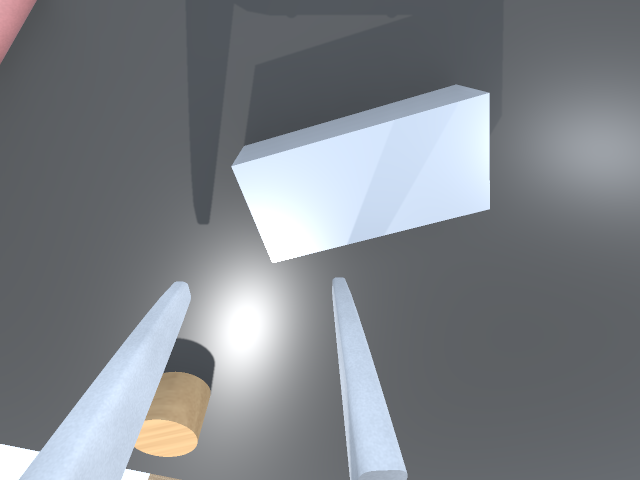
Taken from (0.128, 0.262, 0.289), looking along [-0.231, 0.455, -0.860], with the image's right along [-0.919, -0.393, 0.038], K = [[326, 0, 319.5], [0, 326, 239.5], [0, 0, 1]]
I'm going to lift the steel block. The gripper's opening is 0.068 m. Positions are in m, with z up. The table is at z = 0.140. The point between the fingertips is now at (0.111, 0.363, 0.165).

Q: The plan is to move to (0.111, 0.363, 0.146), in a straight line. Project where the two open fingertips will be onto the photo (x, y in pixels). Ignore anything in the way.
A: (200, 266) and (329, 262)

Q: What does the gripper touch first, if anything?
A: Nothing

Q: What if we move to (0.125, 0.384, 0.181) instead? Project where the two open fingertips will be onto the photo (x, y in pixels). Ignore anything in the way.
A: (137, 337) and (287, 333)

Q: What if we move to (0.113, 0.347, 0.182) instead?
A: (180, 288) and (346, 283)

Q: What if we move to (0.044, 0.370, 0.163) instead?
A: (313, 333) and (437, 329)

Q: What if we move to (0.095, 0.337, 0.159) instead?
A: (239, 251) and (383, 248)

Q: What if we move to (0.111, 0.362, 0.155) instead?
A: (196, 275) and (331, 272)

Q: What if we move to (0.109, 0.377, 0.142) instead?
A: (199, 282) and (321, 278)
